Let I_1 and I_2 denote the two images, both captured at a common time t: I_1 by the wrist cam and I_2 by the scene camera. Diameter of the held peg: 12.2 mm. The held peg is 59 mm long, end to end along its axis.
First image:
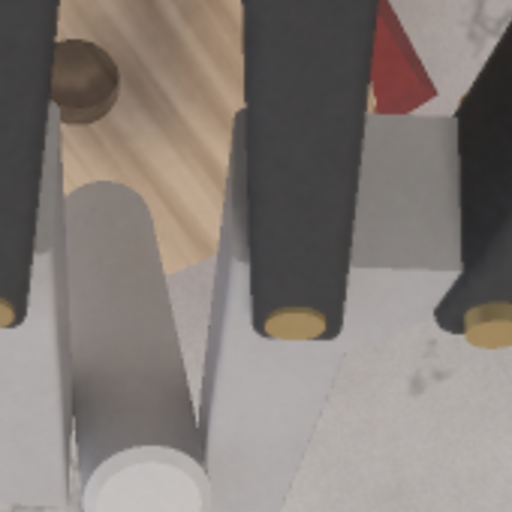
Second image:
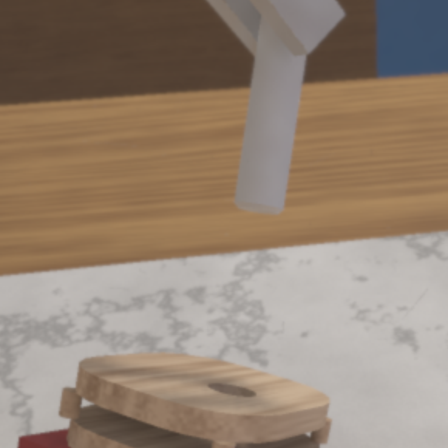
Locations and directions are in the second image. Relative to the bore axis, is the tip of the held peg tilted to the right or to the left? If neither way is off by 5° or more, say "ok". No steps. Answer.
ok

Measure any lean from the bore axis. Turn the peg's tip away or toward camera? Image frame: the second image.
away

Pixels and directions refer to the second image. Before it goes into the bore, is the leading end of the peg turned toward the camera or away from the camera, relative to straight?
toward
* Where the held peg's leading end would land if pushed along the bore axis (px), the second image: [224, 384]
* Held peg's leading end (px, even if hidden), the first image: [102, 224]

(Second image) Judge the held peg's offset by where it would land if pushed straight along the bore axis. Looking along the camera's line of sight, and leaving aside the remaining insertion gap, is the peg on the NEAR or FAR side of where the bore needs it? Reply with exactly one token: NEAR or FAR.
FAR

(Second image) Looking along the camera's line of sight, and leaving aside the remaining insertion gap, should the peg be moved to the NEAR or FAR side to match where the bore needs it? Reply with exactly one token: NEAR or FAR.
NEAR
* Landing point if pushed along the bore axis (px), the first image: [112, 84]
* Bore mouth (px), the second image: [232, 389]
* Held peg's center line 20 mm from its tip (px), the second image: [270, 128]
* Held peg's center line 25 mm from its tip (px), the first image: [118, 326]
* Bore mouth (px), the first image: [75, 83]
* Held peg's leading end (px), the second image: [258, 210]
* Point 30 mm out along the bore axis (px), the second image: [254, 271]
